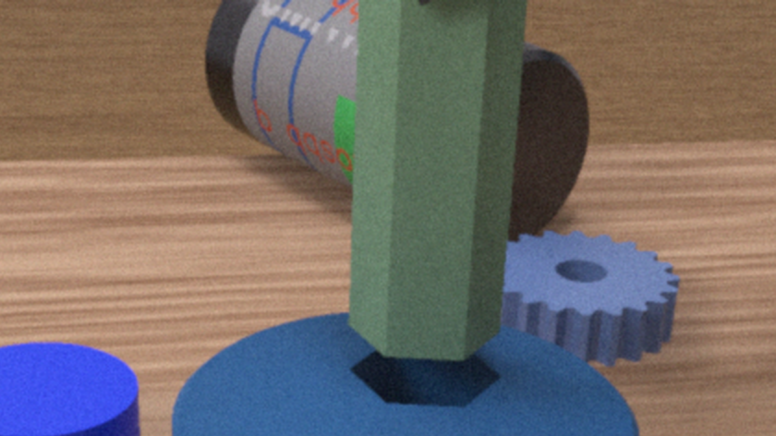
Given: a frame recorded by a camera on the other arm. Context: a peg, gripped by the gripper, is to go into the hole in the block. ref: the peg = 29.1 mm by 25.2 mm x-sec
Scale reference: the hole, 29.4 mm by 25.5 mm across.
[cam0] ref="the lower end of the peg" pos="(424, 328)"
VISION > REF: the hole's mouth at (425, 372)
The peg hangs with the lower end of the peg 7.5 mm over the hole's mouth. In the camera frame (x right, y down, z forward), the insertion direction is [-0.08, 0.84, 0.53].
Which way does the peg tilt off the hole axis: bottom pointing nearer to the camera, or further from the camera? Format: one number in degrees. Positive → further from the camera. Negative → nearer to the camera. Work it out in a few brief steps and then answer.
If it were straight, the peg would be seen about 63° from end-on
It's seen about 64° from end-on
Its top leans 64 - 63 = 1° further from the camera, so its bottom points nearer to the camera
Final answer: -1
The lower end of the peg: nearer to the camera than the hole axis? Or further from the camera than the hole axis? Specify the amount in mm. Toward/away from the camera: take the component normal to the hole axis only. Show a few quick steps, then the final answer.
Bottom at (424, 328), hole at (425, 372)
Gap along the axis ≈ 7.5 mm
Pushed straight in, it lands at (422, 363)
Its miss has a component of 9.5 px further from the camera
Scale that way ≈ 2.44 px/mm
Offset = 9.5 / 2.44 = 3.9 mm
Final answer: 3.9 mm further
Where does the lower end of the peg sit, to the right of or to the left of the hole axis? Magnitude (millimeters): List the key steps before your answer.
Bottom at (424, 328), hole at (425, 372)
Gap along the axis ≈ 7.5 mm
Pushed straight in, it lands at (422, 363)
Its miss has a component of 3.6 px to the left
Scale that way ≈ 5.17 px/mm
Offset = 3.6 / 5.17 = 0.7 mm
Final answer: 0.7 mm left
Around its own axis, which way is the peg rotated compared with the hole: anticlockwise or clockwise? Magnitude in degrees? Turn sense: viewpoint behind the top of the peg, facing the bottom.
0°
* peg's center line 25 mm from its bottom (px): (431, 206)
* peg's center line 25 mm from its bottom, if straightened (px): (431, 207)
